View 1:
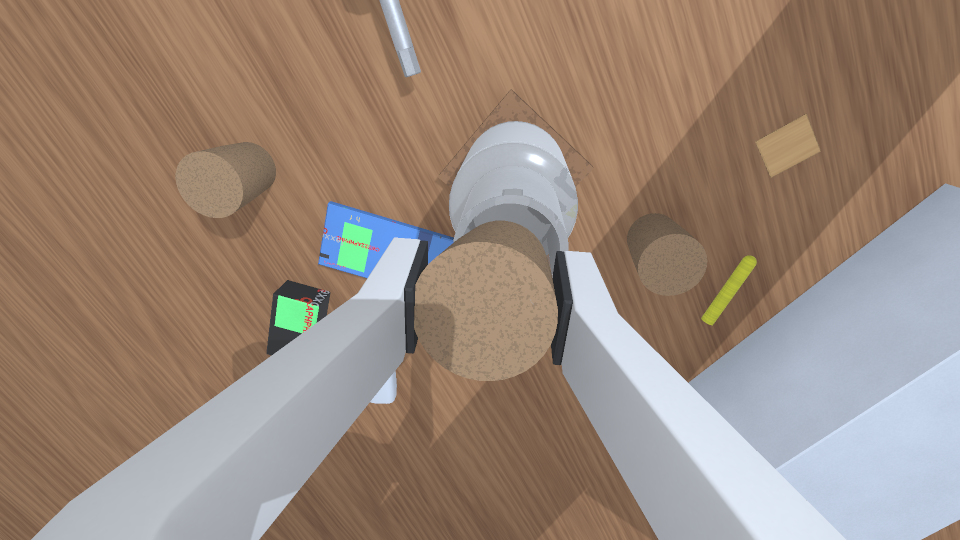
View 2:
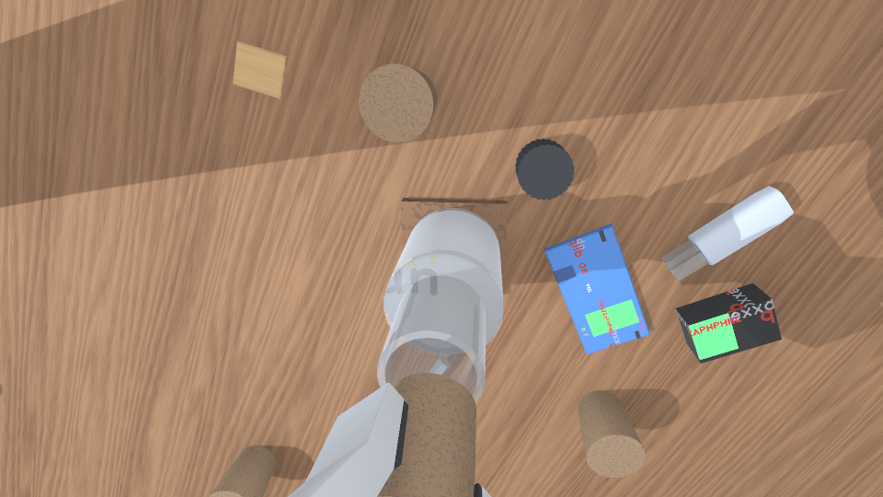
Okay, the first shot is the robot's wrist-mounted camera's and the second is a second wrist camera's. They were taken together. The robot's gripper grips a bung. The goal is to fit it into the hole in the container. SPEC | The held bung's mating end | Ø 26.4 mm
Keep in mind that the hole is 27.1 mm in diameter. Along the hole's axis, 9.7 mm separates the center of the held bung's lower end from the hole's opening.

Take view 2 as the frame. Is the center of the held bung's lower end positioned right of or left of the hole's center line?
Right

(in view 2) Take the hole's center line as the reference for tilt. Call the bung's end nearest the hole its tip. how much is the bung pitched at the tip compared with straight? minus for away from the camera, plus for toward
+8°

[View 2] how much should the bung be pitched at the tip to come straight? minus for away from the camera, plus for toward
-8°

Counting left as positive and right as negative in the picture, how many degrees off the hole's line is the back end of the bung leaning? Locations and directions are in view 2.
3°

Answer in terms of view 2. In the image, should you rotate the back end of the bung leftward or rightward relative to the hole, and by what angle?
Rightward, 3°

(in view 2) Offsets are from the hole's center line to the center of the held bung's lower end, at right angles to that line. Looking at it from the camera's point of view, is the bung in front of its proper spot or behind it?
behind

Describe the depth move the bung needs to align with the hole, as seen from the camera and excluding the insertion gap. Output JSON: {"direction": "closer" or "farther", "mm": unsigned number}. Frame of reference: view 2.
{"direction": "closer", "mm": 1.2}
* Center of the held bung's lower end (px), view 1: x=500, y=266
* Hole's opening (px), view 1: x=510, y=251
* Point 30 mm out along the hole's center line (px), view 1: x=507, y=302
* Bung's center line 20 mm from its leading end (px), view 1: x=492, y=290
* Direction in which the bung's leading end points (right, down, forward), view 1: [0.12, -0.27, 0.96]
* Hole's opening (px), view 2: x=430, y=377
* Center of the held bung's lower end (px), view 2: x=432, y=405
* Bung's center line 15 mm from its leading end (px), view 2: x=422, y=453
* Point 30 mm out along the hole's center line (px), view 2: x=415, y=460
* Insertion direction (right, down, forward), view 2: [0.08, -0.37, 0.92]
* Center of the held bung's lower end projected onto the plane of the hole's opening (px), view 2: x=436, y=381
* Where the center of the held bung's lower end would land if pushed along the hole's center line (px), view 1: x=502, y=252

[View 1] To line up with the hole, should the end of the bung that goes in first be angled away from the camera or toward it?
toward
